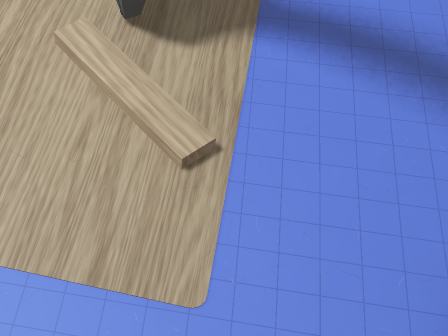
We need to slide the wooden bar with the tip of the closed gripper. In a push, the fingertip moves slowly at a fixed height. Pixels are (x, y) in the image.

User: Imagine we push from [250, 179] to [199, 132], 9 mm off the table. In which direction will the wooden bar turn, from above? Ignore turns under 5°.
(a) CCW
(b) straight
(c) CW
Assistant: b
